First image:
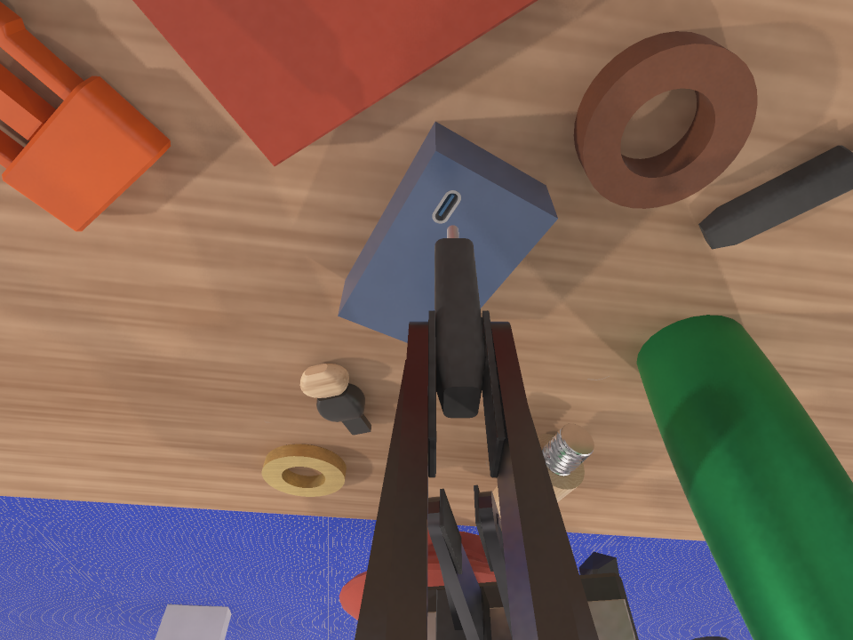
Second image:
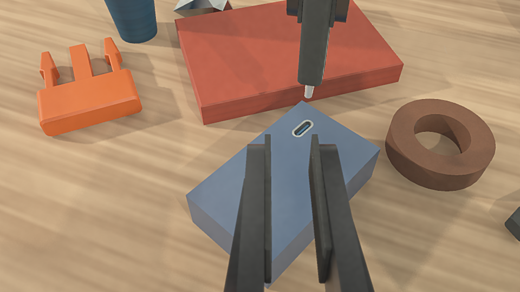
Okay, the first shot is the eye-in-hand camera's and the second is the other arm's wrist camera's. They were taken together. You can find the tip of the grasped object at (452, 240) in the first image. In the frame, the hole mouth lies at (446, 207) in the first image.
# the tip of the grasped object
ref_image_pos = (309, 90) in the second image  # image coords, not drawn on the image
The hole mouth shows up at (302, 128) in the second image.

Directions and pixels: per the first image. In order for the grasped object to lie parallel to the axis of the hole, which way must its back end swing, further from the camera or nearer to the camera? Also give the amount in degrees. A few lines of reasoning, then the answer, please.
If it were straight, the grasped object would be seen about 34° from end-on
It's seen about 34° from end-on
Its back end leans 34 - 34 = 0°
Final answer: 0°
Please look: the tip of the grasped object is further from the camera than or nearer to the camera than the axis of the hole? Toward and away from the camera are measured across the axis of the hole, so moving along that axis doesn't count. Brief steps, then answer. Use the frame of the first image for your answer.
The first image: tip at (452, 240), hole at (446, 207)
The second image: tip at (309, 90), hole at (302, 128)
Let g be the gap along the axis, d the offset away from the first image's camera, and s the offset to the right in the first image
s ≈ 1.0 mm
In the first image it looks 7.3 mm out along the axis: 0.5 g + 0.86 d - 0.01 s = 7.3
In the second image it looks 13.1 mm out along the axis: 0.67 g - 0.74 d - 0.02 s = 13.1
Solving: g = 17.6 mm, d = -1.8 mm
Final answer: Nearer
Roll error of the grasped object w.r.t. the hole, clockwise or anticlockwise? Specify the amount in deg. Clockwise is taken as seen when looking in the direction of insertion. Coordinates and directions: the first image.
Anticlockwise, 30°
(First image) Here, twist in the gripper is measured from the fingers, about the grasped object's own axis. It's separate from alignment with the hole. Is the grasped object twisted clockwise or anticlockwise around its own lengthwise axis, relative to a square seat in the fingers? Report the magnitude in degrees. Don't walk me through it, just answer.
0°
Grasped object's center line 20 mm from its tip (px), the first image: (455, 300)
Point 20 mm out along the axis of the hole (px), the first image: (448, 254)
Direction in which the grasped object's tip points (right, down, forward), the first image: [0.00, -0.69, 0.72]
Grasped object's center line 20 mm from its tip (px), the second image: (314, 42)
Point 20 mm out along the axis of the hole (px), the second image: (306, 88)
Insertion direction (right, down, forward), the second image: [0.00, 0.64, 0.77]
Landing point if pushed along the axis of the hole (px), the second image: (305, 125)
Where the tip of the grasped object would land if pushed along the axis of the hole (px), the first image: (450, 200)
